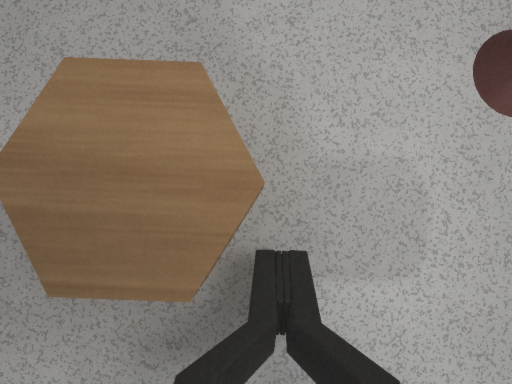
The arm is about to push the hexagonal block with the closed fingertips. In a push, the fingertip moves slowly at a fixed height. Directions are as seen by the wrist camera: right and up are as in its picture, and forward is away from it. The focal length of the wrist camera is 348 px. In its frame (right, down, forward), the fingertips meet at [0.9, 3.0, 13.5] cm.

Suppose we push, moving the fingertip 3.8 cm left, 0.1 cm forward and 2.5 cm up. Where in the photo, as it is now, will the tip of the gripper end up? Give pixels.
[181, 203]

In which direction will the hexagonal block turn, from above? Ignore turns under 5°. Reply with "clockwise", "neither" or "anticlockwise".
neither
